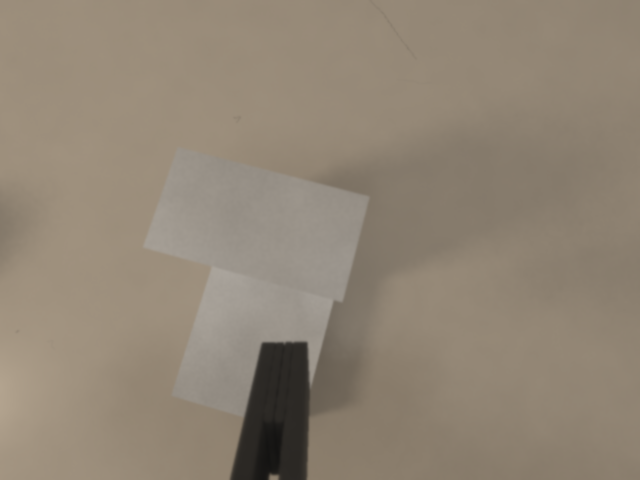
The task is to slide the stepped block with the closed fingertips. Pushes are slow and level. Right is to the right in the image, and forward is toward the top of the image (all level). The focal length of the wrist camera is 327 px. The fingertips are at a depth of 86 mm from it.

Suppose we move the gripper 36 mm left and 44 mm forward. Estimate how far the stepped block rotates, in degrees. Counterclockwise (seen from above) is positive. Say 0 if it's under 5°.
-16
